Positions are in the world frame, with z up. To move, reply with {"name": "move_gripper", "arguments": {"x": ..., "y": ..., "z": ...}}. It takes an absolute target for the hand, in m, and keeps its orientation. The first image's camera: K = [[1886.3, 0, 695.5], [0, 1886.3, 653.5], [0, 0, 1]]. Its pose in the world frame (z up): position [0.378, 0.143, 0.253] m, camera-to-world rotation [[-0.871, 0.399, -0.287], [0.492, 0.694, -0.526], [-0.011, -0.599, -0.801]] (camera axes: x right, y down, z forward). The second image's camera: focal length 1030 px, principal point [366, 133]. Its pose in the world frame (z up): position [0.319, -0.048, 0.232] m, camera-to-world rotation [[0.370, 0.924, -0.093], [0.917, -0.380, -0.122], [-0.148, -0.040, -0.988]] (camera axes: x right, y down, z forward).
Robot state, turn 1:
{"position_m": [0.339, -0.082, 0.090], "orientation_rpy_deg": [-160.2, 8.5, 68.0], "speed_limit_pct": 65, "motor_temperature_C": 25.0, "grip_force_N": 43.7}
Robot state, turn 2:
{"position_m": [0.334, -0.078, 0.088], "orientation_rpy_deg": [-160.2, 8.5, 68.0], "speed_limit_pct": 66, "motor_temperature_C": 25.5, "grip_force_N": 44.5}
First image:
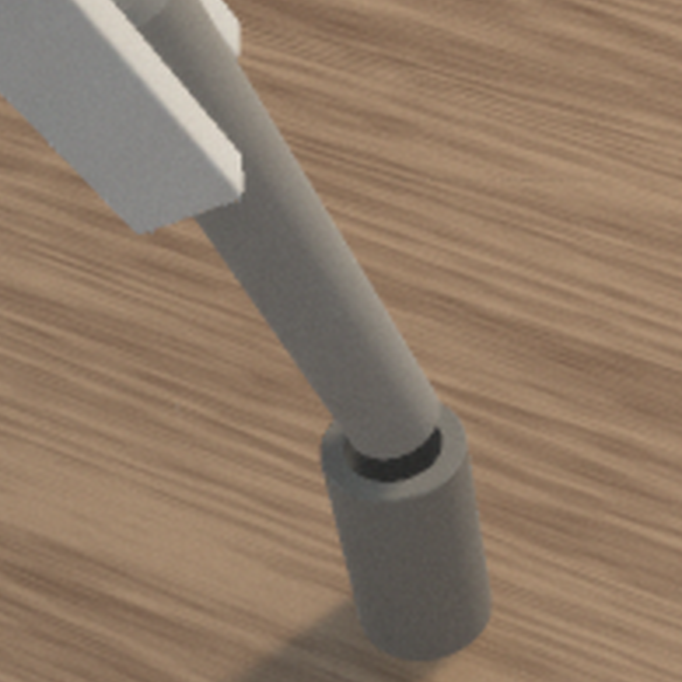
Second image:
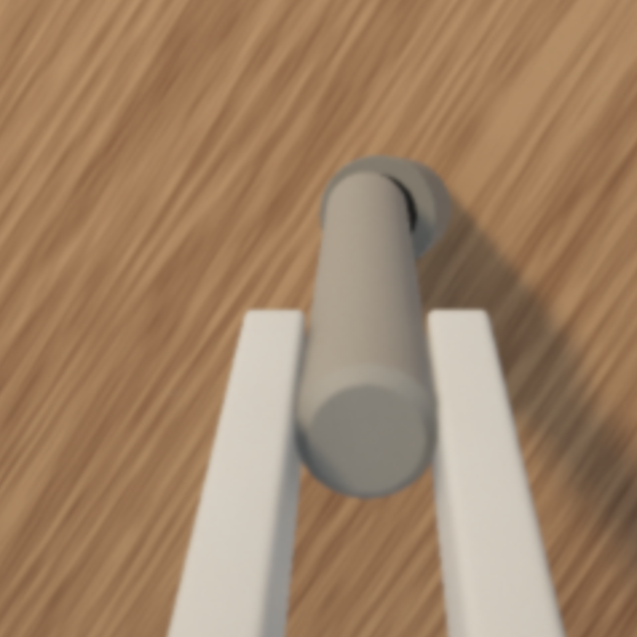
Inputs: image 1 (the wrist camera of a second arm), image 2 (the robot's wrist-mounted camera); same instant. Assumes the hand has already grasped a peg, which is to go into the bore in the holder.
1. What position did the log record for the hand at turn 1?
[0.339, -0.082, 0.090]
